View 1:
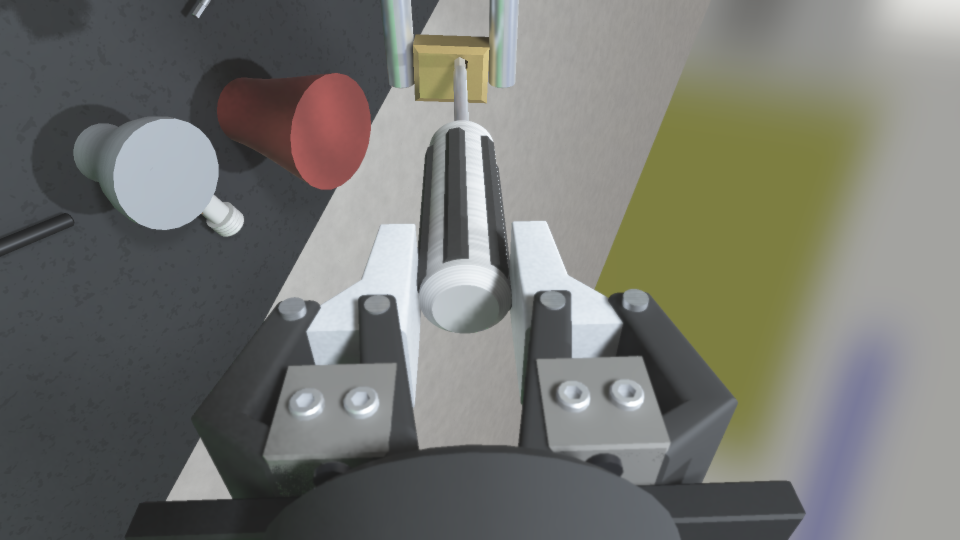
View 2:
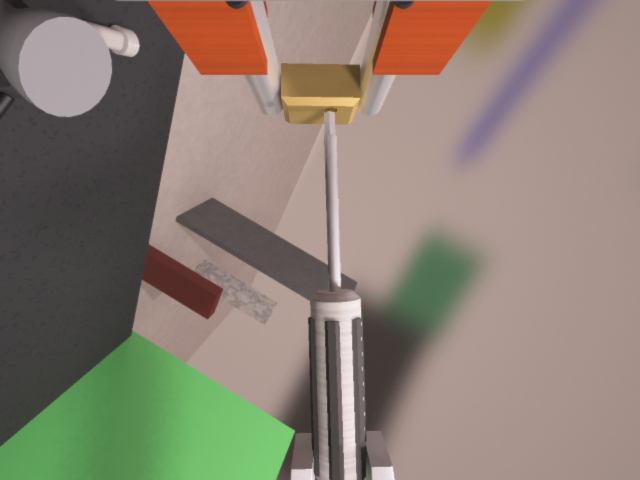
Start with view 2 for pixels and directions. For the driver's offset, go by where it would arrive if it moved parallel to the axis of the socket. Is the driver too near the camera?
Yes
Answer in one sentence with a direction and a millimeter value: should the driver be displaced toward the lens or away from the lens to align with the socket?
It should be displaced 1.4 mm away from the lens.
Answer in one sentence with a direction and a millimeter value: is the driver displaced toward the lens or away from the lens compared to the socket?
It is displaced 1.4 mm toward the lens.
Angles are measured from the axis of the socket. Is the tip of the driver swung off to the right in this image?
No.
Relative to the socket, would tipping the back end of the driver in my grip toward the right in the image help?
No
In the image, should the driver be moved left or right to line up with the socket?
Right
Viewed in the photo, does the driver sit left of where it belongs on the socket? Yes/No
Yes
